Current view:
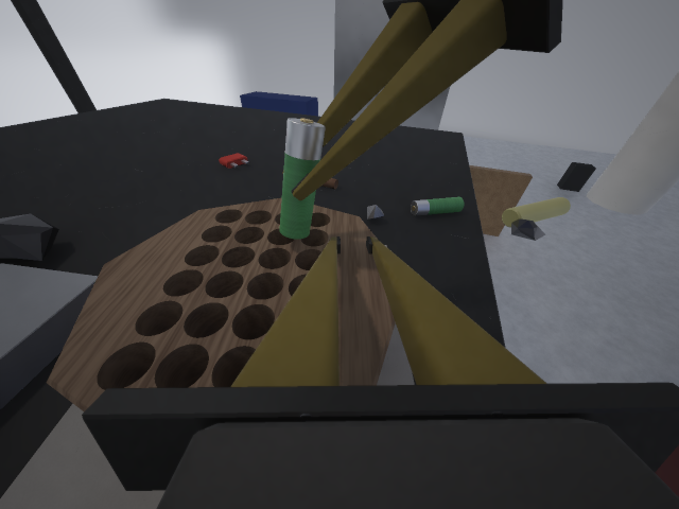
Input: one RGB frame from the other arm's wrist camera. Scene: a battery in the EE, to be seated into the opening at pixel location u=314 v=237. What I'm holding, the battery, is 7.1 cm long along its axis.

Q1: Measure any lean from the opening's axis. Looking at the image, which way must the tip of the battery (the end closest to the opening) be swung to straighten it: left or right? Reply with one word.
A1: right
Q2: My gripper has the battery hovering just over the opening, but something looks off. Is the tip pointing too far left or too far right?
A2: Too far left.
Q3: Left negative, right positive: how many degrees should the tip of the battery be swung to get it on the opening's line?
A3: 10°
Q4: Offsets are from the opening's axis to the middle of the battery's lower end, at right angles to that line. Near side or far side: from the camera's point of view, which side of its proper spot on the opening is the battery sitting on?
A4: Near side
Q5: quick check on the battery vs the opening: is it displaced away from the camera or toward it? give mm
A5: toward the camera, 4.3 mm
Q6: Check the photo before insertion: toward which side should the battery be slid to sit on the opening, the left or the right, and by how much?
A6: The right, 14.1 mm
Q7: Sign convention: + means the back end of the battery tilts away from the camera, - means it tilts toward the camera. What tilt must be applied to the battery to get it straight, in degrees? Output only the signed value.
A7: -6
